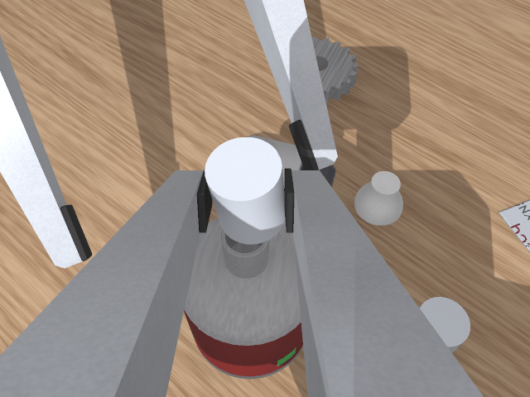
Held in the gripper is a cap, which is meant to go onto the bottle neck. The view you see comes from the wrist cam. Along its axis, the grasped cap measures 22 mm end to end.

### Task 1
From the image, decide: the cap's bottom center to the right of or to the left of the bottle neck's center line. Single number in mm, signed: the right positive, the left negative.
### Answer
2.4

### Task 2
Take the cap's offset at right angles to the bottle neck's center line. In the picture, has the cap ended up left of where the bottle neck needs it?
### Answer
No

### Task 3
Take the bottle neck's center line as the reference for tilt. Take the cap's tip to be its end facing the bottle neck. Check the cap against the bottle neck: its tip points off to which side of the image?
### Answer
Right

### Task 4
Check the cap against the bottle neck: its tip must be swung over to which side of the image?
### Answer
Left

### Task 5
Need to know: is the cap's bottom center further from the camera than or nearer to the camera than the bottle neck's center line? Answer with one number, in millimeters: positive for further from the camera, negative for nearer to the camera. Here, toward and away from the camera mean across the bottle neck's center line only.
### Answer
1.1

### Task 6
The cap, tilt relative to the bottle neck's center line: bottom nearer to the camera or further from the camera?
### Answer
Further

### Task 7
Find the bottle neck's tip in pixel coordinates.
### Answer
[245, 235]

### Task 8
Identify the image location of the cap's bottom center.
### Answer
[252, 214]

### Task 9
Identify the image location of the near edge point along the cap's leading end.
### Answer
[254, 244]

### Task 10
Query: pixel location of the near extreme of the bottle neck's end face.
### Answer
[246, 257]

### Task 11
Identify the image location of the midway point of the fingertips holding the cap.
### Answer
[248, 186]

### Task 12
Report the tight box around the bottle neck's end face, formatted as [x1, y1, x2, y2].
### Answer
[220, 214, 269, 257]

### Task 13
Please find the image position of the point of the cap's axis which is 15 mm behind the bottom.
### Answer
[246, 183]

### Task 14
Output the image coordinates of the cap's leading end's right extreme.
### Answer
[285, 211]

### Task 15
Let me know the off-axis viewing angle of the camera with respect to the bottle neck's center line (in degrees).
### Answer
29.2 degrees

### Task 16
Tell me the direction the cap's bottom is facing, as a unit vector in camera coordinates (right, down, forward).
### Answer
[0.08, 0.52, 0.85]

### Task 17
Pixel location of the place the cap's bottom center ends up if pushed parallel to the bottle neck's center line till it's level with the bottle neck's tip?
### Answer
[253, 231]

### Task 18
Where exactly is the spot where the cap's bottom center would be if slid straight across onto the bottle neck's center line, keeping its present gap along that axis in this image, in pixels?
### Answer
[243, 218]

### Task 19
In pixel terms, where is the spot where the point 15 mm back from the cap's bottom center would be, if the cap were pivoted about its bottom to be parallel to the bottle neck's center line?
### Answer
[251, 181]
